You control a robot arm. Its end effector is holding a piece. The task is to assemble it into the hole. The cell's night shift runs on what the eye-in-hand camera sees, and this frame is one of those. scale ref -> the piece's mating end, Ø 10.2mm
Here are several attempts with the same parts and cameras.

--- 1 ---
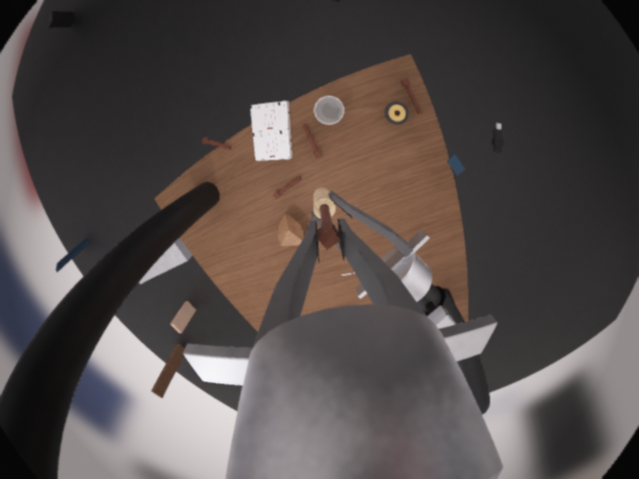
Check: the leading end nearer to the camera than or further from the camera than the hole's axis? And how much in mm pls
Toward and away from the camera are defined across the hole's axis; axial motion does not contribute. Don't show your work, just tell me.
0 mm
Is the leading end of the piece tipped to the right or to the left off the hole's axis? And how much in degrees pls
0°
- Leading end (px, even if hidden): (324, 209)
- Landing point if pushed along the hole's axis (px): (324, 209)

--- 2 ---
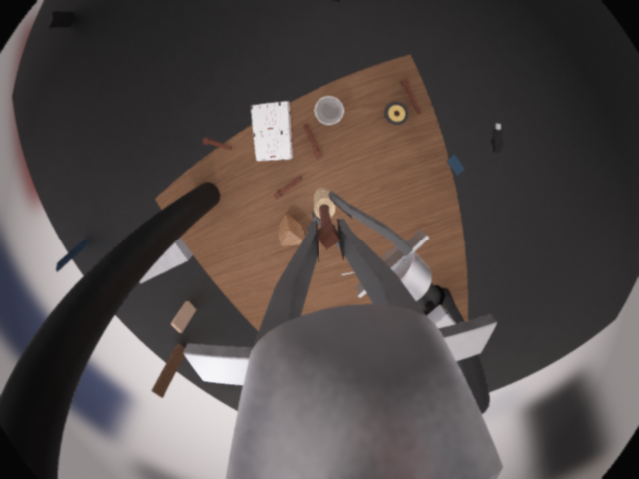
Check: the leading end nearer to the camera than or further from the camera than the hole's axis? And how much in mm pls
0 mm
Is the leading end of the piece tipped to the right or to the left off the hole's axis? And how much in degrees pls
0°
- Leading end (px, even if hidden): (324, 209)
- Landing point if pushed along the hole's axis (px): (324, 208)

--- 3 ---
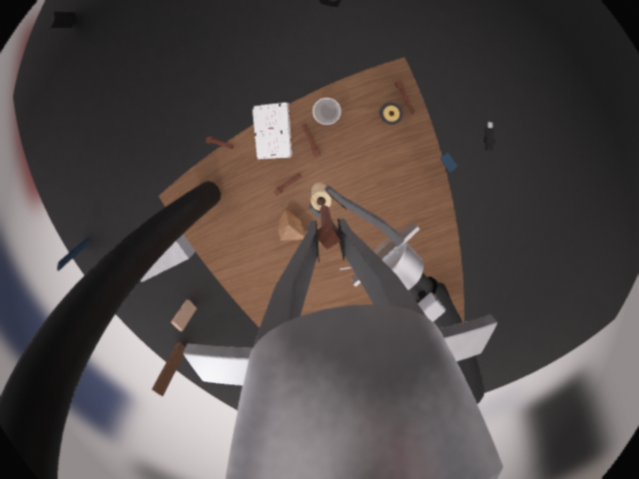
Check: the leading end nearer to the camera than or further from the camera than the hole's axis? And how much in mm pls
2 mm further
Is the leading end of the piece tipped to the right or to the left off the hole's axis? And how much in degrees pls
0°
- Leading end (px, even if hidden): (324, 209)
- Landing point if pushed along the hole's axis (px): (323, 202)

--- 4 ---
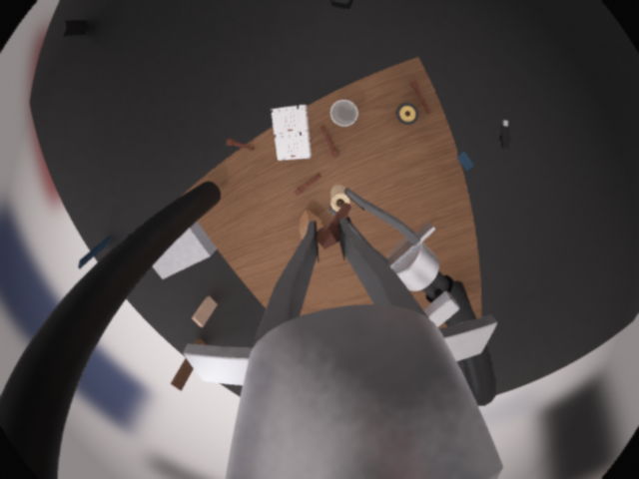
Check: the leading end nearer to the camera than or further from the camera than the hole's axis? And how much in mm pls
7 mm nearer
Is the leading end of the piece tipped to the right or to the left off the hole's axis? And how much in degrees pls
16° right
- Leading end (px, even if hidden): (346, 206)
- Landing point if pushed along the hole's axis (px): (344, 196)

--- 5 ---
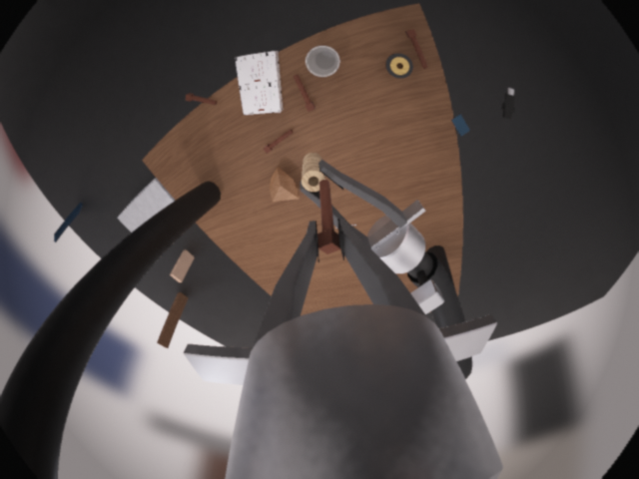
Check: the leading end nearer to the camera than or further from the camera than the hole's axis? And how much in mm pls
1 mm further
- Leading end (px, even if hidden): (324, 182)
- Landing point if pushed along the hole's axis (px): (324, 181)

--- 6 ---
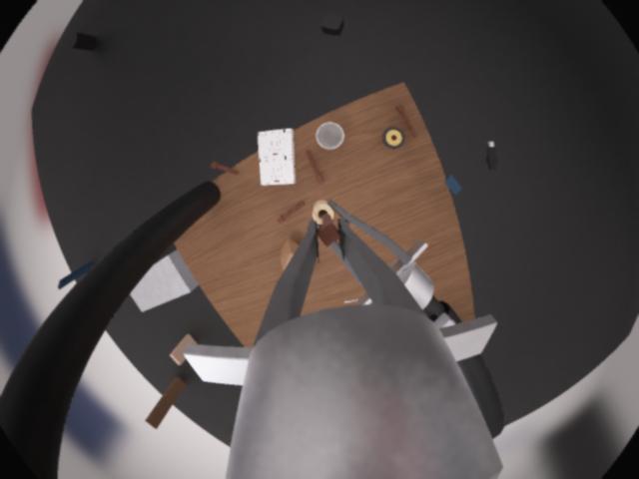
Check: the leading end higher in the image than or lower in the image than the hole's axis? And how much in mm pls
3 mm lower
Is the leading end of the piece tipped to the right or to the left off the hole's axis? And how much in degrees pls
1° right
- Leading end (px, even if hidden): (326, 218)
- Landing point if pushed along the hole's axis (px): (326, 216)

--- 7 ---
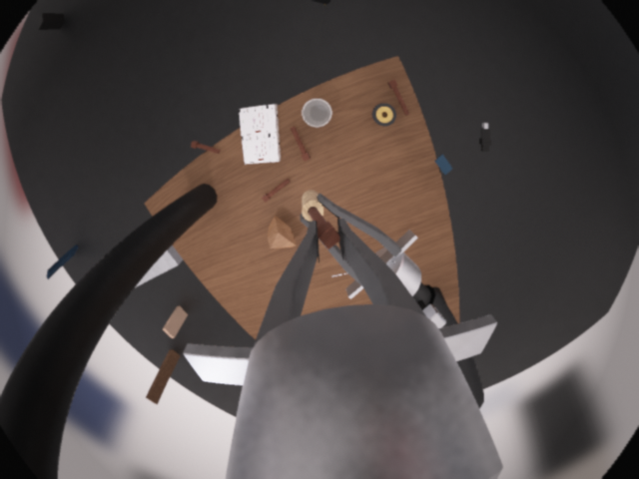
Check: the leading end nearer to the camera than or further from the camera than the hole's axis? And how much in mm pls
1 mm nearer
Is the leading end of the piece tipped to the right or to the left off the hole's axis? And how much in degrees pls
8° left
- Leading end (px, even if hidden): (312, 211)
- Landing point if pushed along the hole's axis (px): (312, 210)

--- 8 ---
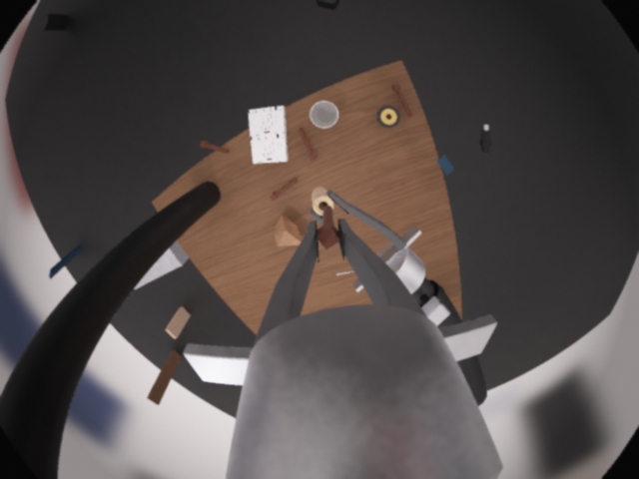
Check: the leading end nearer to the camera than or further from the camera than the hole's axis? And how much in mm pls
0 mm
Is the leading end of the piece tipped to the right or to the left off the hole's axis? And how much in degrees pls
5° right
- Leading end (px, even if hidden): (327, 209)
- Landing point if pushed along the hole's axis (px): (326, 204)
